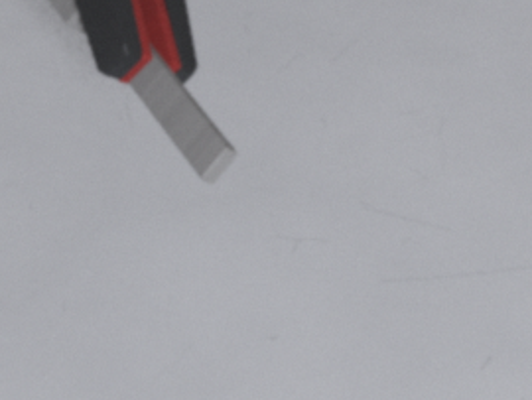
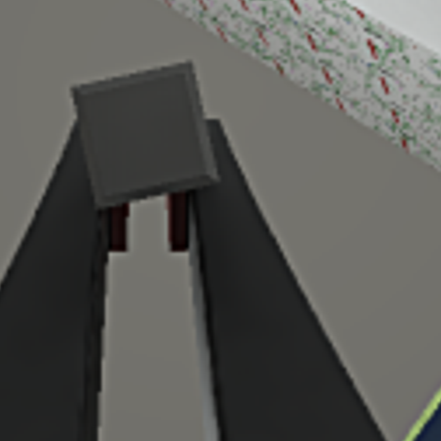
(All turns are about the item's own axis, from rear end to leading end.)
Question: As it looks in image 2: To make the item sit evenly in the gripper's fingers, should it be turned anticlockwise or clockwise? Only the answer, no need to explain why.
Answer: clockwise
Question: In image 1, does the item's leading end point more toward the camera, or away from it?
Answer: toward
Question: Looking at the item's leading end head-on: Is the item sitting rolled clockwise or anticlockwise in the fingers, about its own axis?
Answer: clockwise
